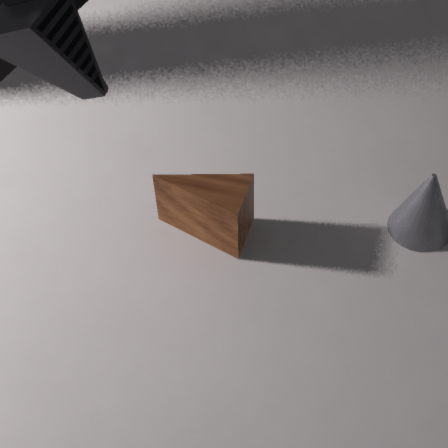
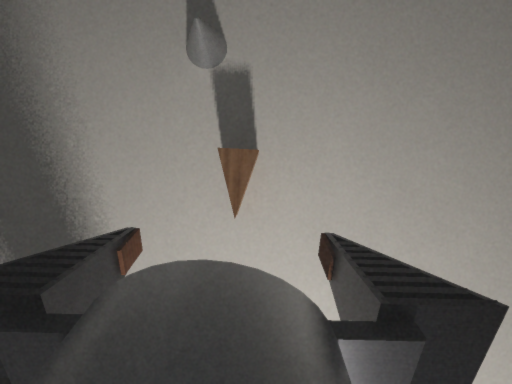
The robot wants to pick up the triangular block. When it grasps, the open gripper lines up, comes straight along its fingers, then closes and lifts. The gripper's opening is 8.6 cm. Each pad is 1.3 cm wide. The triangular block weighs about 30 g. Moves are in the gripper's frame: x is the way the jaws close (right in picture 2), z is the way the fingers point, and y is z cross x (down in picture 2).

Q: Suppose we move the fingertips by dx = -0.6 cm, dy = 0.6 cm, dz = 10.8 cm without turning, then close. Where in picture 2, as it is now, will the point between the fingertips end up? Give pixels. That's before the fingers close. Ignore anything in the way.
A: (234, 182)

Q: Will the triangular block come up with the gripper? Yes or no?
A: No
